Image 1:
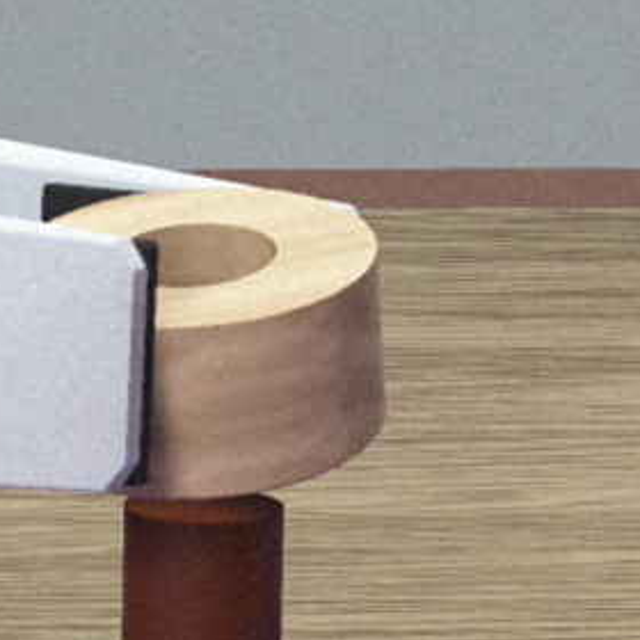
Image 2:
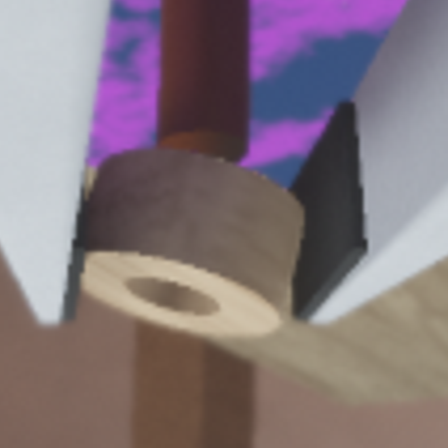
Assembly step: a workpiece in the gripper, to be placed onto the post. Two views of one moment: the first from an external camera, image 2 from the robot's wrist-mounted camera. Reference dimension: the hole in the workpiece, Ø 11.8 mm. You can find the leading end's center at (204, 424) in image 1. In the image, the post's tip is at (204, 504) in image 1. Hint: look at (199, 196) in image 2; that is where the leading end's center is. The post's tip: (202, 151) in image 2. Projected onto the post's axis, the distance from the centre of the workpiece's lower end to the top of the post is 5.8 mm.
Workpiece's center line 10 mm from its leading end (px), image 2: (178, 273)
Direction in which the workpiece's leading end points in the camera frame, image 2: [0.29, -0.93, 0.21]
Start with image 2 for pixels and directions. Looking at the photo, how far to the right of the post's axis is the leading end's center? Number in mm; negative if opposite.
-0.1
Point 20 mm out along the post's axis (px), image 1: (210, 225)
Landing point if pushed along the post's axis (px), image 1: (202, 504)
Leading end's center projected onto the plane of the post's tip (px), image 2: (201, 150)
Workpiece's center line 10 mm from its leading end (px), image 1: (195, 293)
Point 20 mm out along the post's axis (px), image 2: (197, 310)
